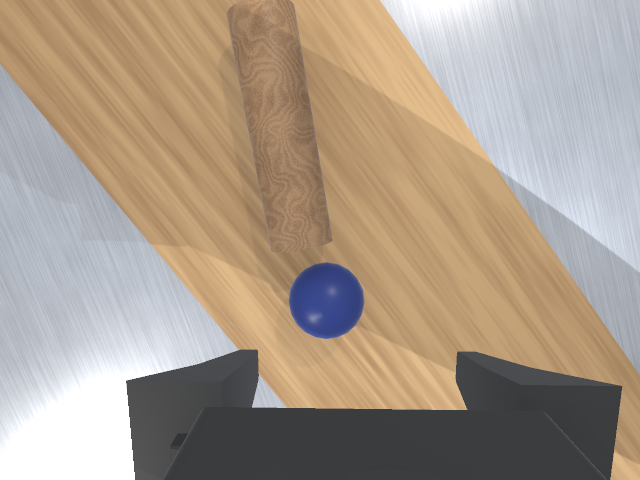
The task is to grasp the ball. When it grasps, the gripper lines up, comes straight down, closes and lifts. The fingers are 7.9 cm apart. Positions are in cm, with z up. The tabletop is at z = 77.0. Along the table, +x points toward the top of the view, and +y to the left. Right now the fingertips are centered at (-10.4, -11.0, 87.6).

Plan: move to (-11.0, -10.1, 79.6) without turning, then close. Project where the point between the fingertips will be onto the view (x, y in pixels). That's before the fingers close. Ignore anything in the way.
(332, 311)

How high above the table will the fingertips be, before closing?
2.6 cm

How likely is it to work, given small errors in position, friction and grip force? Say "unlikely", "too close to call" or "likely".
likely

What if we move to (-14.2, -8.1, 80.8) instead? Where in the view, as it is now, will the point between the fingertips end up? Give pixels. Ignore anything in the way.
(299, 368)

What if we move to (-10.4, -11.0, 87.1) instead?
(355, 359)

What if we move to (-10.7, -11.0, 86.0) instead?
(354, 354)

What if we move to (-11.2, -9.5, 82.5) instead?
(321, 332)
